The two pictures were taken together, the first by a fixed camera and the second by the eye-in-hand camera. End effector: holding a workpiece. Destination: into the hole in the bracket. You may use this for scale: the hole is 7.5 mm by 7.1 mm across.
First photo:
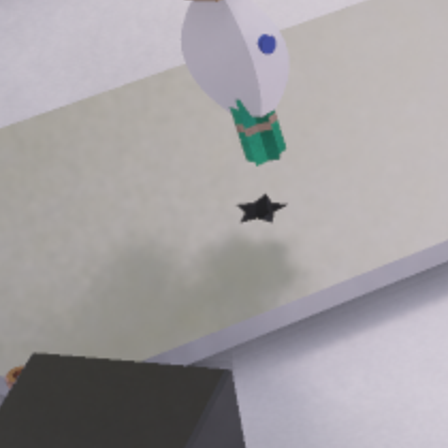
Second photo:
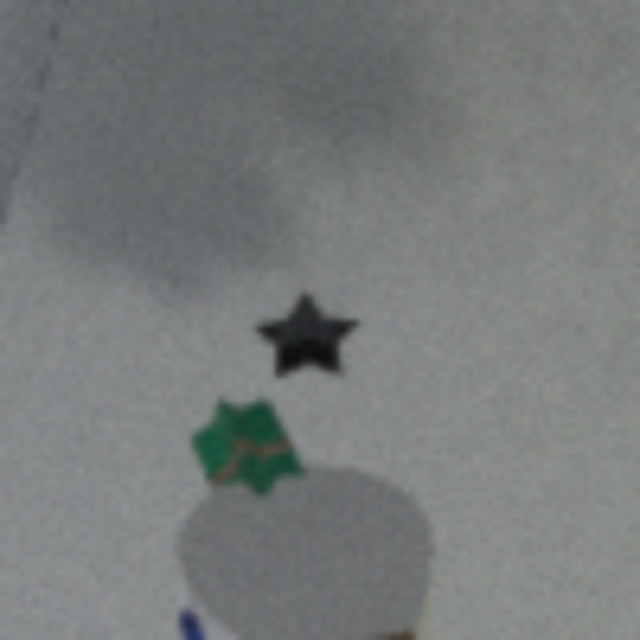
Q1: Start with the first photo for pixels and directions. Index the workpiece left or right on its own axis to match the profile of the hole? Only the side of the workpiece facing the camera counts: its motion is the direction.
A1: Left
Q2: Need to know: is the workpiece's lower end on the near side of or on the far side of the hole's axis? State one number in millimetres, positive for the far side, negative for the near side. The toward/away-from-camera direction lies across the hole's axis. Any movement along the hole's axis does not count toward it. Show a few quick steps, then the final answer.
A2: The first photo: tip at x=267, y=157, hole at x=260, y=209
The second photo: tip at x=233, y=426, hole at x=307, y=339
Let g be the gap along the axis, d the offset away from the first photo's camera, and s the offset to the right in the first photo
s ≈ 2.2 mm
In the first photo it looks 7.1 mm out along the axis: 0.83 g + 0.56 d = 7.1
In the second photo it looks -5.3 mm across the axis (right is positive): 0.78 d - 0.63 s = -5.3
Solving: g = 11.9 mm, d = -5.0 mm
=> -5.0
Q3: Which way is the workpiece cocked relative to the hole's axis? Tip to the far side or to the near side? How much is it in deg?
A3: 14° to the near side
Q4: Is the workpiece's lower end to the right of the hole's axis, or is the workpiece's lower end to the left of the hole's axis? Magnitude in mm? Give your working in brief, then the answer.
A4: Tip at x=267, y=157, hole at x=260, y=209
Gap along the axis ≈ 12.0 mm
Pushed straight in, it lands at x=278, y=226
Its miss has a component of 15.1 px right
Scale that way ≈ 6.94 px/mm
Offset = 15.1 / 6.94 = 2.2 mm
=> 2.2 mm right
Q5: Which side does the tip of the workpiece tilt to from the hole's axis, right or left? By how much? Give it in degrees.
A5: 8° right
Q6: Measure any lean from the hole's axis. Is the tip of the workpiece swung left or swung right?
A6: It's swung right.
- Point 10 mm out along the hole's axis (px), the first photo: x=251, y=152
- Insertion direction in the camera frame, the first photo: [0.08, 0.84, 0.54]
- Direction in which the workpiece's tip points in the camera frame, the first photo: [0.25, 0.91, 0.32]
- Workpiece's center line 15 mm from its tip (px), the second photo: x=301, y=570
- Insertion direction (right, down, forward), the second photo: [-0.04, -0.45, 0.89]
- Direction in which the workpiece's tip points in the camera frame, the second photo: [-0.31, -0.46, 0.83]
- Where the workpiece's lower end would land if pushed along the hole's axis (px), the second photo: x=231, y=326
